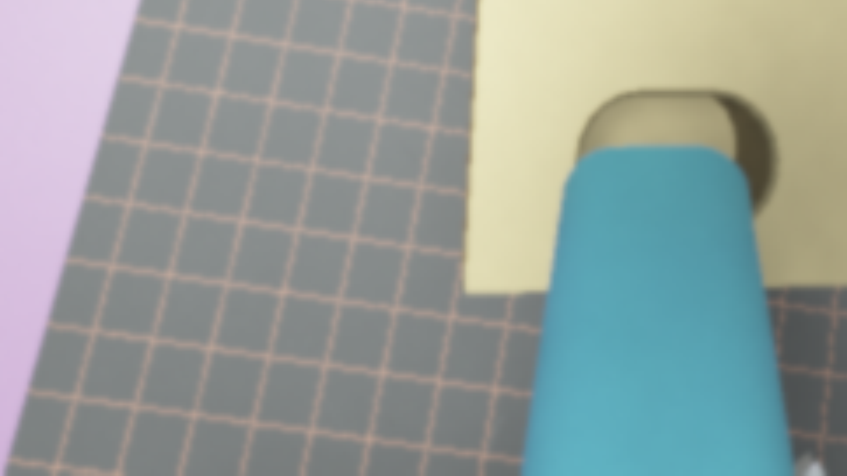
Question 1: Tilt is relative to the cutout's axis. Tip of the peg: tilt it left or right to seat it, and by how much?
Left by 8°

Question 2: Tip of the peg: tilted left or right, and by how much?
Right by 8°

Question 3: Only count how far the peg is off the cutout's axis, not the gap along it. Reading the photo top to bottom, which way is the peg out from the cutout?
Toward the bottom

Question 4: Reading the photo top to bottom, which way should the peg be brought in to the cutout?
Toward the top

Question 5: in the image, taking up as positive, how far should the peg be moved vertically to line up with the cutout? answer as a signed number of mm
+5 mm

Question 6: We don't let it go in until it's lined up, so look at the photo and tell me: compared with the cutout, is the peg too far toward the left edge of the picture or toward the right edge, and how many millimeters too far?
Toward the left edge, 5 mm

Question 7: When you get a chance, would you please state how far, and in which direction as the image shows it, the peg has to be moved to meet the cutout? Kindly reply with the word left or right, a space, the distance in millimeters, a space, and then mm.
right 5 mm

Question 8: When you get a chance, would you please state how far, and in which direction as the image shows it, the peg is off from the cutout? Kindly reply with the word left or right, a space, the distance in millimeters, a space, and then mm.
left 5 mm

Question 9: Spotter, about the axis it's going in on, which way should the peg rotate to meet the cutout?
Clockwise

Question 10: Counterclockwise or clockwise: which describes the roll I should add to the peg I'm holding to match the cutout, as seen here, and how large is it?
Clockwise, 3°.

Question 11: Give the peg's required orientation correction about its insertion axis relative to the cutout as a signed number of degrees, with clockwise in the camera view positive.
3°

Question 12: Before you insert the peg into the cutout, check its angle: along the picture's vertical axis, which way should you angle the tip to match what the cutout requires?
Down
